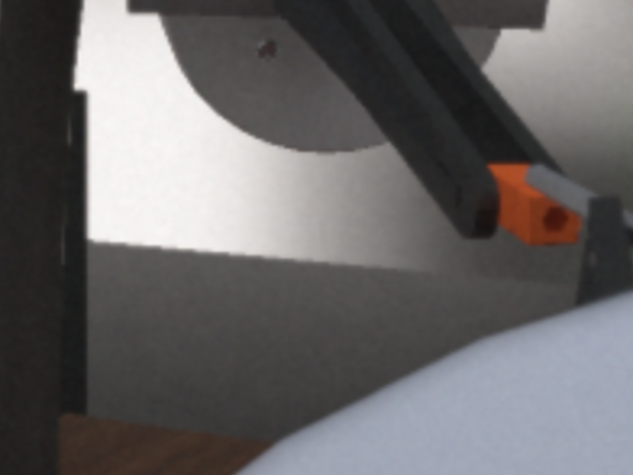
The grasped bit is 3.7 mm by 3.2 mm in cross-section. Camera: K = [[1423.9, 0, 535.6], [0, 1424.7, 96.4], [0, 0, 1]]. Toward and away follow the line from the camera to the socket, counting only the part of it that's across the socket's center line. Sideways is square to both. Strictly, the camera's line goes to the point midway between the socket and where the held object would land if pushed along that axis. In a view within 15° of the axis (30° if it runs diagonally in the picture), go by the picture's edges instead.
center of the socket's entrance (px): (555, 220)
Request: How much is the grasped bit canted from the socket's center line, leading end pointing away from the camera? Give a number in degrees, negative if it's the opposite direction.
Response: 0
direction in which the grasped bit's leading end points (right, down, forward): [-0.37, -0.16, 0.92]
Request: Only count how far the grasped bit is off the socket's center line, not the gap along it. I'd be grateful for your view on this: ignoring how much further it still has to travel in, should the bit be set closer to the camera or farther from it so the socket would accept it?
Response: farther
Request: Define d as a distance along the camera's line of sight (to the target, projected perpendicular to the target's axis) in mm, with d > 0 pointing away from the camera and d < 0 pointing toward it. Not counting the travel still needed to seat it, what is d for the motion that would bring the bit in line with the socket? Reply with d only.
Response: 9.2
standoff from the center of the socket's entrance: 5.5 mm
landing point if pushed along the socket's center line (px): (521, 168)
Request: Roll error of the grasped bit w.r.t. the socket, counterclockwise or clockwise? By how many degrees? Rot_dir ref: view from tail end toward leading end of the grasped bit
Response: Hard to tell from this view: somewhere between 9° counterclockwise and 44° counterclockwise. I'd look again from closer, or from another side.
